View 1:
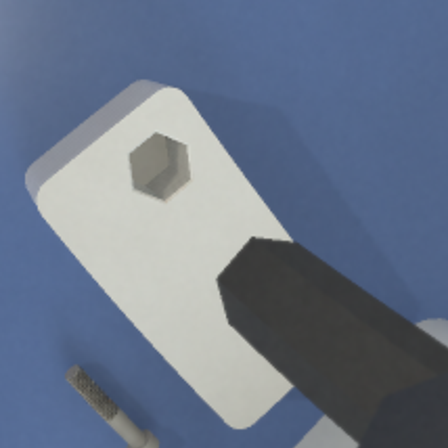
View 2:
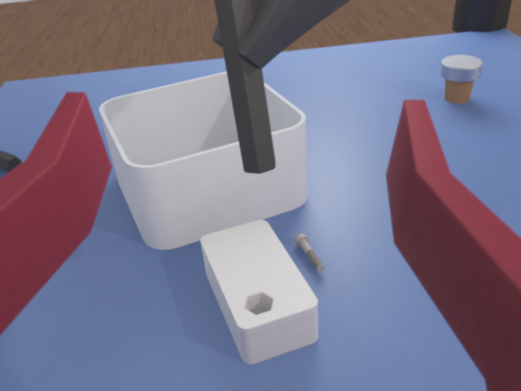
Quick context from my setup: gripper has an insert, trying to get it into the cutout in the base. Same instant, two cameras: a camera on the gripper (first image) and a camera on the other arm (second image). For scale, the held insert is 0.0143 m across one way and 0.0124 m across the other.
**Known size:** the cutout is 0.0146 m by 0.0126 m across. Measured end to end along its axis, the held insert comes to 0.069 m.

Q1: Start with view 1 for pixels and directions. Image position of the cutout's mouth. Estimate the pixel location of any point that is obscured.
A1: [160, 167]
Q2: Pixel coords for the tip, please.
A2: [258, 279]
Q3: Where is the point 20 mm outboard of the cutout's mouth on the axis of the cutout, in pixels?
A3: [187, 183]
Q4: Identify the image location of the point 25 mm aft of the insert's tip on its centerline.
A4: [366, 367]
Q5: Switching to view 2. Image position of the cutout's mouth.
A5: [258, 302]
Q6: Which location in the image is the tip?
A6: [260, 168]
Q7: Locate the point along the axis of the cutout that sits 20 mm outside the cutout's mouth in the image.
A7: [255, 270]
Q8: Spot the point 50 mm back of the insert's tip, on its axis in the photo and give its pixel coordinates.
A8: [239, 37]
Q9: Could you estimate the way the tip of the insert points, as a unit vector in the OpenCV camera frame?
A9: [0.15, 0.91, 0.38]
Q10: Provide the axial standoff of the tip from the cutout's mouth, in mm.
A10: 71.2 mm
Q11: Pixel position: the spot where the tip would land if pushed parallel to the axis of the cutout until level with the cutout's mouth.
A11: [271, 298]
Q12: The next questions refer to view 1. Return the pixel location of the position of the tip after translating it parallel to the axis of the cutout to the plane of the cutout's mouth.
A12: [137, 186]
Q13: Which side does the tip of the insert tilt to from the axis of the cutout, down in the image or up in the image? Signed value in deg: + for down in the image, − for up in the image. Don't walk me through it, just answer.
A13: -10
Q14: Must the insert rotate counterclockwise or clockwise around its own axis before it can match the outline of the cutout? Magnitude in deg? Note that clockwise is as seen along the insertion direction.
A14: Clockwise, 9°
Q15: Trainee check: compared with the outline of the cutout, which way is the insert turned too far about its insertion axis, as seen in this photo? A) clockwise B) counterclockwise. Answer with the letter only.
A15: B
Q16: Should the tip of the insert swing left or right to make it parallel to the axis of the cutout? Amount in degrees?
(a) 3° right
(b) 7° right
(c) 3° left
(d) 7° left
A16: b
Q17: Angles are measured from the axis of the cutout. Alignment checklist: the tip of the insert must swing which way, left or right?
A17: right
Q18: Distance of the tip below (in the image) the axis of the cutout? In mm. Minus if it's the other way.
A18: 3.5
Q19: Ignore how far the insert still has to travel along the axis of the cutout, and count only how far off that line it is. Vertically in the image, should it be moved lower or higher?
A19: Higher
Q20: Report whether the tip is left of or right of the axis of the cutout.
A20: Left
